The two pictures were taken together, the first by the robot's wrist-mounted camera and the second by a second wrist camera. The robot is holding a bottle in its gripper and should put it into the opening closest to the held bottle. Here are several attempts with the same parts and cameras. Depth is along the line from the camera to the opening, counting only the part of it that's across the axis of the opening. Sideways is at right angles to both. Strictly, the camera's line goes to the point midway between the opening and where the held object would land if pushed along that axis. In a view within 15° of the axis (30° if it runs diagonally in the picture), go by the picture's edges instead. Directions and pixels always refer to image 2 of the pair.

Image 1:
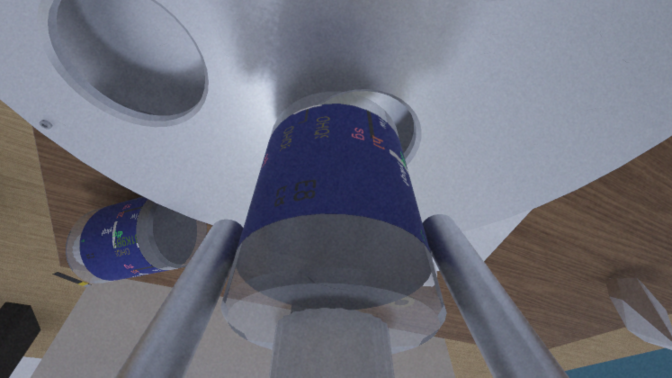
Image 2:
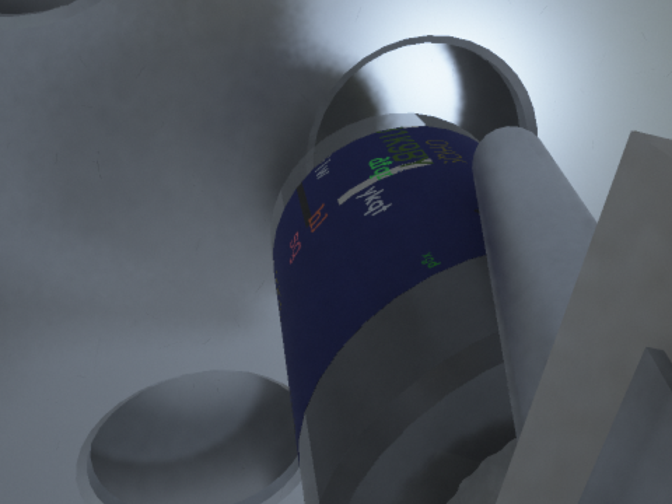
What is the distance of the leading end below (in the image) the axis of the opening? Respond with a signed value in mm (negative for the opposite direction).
+9

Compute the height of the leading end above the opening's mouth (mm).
13 mm

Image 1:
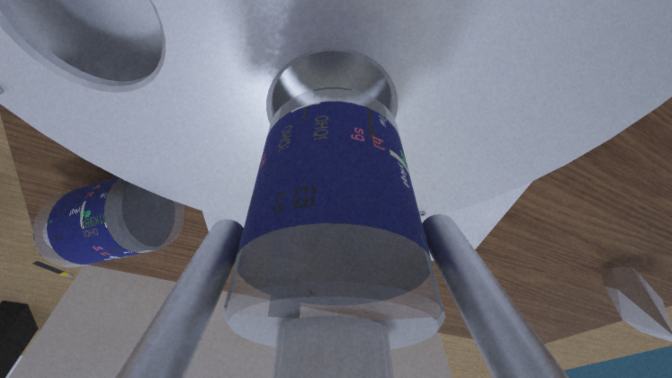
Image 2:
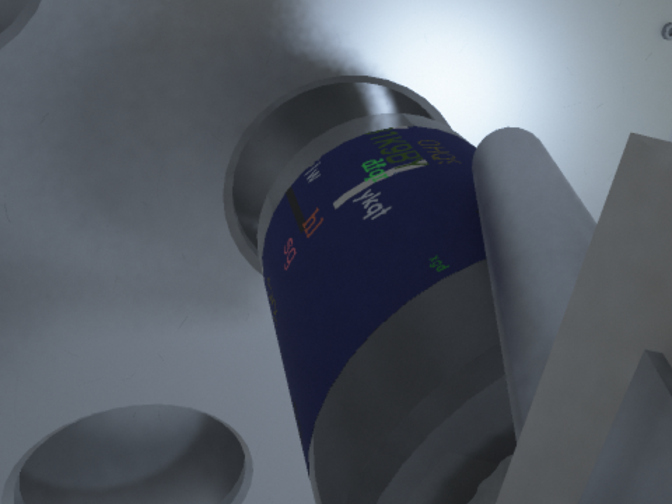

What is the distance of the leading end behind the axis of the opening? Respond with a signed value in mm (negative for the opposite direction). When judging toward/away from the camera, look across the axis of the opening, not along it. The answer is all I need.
+2

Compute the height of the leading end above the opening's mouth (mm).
16 mm

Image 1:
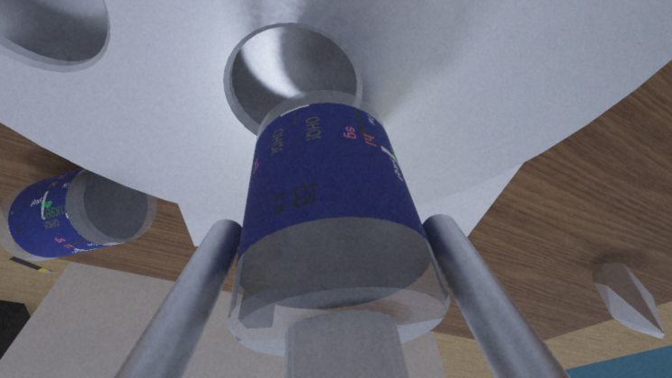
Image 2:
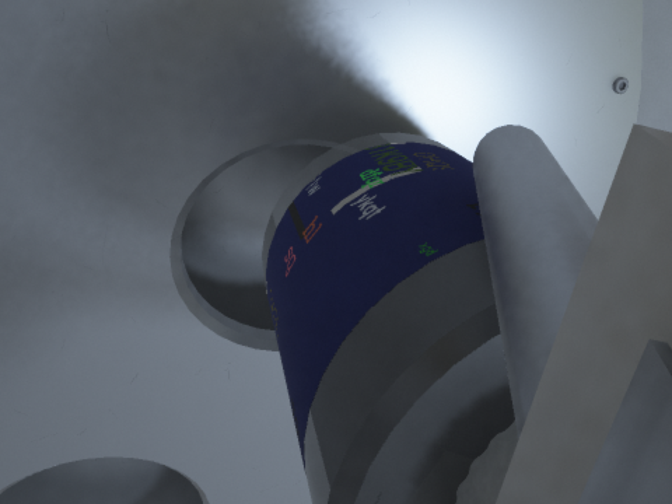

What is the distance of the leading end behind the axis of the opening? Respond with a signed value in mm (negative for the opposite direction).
-3

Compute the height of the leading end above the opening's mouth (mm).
16 mm
